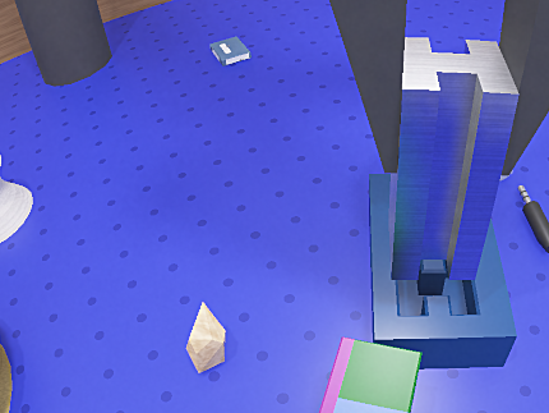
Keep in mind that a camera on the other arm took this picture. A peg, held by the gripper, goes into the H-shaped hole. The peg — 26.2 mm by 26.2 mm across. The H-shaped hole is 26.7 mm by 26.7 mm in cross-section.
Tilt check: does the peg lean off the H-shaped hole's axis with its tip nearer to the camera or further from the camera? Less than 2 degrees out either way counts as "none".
none
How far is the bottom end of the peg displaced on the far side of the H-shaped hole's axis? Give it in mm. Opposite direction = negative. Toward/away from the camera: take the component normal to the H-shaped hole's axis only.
-2
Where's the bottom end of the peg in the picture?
x=430, y=248
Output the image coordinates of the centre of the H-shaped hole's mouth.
x=435, y=282
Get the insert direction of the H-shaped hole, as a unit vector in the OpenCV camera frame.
[0.01, 0.61, 0.79]
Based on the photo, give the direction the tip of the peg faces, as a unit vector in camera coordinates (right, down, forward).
[0.01, 0.61, 0.79]
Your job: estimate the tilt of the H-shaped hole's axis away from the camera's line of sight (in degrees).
38 degrees
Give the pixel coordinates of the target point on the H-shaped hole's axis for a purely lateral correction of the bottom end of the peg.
x=441, y=245
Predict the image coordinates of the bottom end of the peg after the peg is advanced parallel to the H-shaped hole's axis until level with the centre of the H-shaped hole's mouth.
x=424, y=285
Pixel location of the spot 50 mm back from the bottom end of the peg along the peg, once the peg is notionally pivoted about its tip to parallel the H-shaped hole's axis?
x=447, y=120
